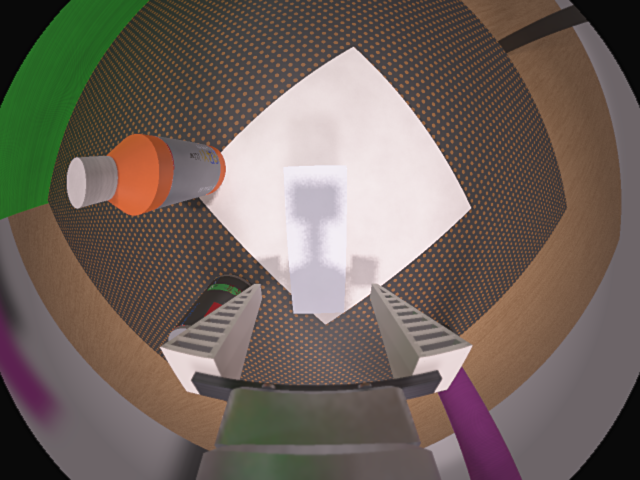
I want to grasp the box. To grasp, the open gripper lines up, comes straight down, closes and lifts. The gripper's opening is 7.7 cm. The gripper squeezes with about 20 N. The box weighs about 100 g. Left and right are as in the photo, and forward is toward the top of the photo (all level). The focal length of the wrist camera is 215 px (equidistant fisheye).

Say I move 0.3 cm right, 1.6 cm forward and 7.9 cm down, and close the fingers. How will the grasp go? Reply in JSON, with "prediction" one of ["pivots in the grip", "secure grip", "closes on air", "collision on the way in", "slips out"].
{"prediction": "secure grip"}

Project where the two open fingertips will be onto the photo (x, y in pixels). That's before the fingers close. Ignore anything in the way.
(280, 236) and (356, 236)

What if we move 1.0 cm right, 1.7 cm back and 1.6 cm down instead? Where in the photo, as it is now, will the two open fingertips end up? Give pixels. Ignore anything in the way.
(280, 299) and (376, 298)

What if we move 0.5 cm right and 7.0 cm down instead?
(282, 254) and (359, 254)

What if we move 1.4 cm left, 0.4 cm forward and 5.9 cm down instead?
(260, 254) and (342, 254)

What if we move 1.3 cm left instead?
(243, 290) and (352, 291)
